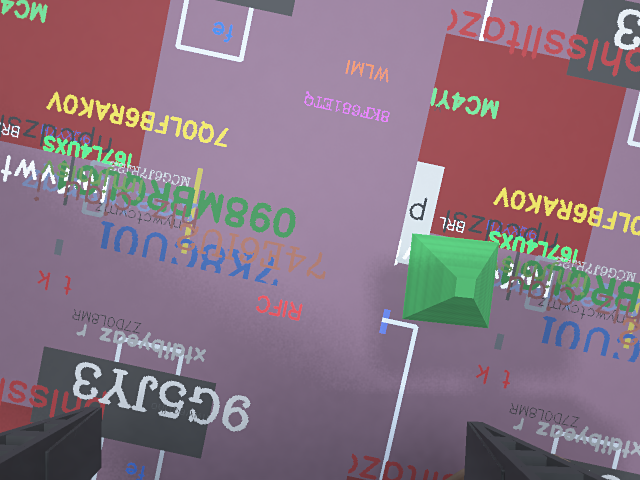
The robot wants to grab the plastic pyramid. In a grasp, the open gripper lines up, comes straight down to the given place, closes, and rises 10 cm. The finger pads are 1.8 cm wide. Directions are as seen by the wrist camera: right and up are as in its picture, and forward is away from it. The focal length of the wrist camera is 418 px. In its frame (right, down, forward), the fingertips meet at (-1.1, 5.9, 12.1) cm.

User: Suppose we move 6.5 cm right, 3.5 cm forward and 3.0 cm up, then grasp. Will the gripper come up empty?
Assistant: Yes.
